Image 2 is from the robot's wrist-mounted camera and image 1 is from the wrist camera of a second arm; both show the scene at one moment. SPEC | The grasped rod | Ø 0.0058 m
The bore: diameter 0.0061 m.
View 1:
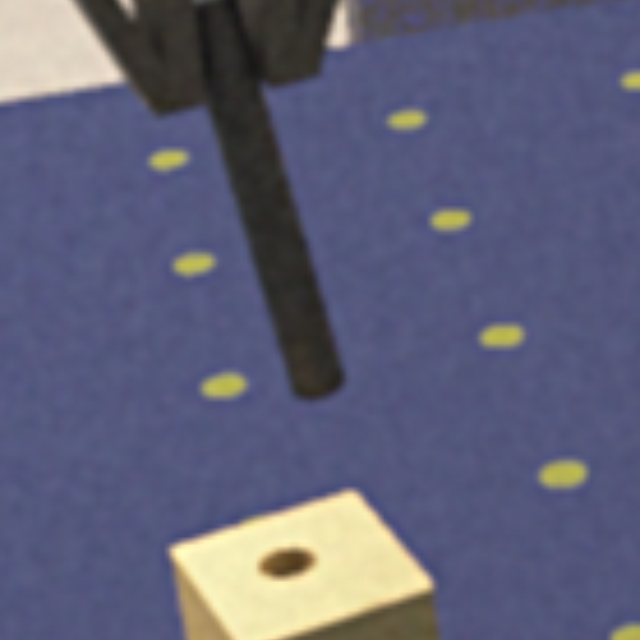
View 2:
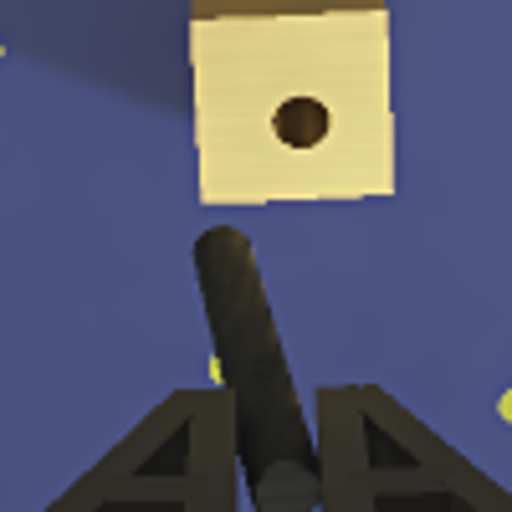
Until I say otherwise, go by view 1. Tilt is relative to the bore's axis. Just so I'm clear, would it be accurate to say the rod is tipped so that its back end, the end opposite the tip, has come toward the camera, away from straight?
Yes
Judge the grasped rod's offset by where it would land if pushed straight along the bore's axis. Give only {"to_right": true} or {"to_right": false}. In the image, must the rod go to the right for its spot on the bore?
{"to_right": false}
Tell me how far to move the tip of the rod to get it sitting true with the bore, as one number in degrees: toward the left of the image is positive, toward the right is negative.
6.9°
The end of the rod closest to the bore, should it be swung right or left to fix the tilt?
It should be swung left.
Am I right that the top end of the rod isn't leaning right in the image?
Yes
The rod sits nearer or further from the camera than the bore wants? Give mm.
Further, 10.1 mm.
